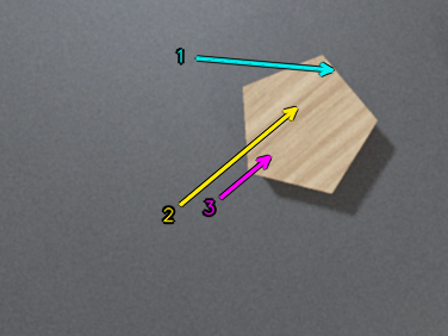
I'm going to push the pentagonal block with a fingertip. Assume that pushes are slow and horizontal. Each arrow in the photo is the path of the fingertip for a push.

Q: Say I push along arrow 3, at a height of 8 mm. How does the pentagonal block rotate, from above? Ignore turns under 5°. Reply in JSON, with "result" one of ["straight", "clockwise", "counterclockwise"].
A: {"result": "straight"}
